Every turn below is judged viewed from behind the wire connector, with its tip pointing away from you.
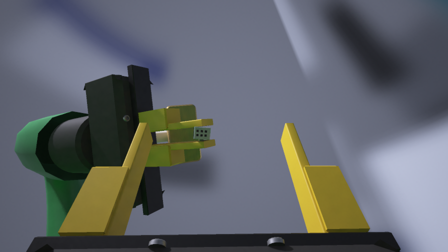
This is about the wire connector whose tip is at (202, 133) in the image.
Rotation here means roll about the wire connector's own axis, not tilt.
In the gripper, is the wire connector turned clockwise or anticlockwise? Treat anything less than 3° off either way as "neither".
anticlockwise
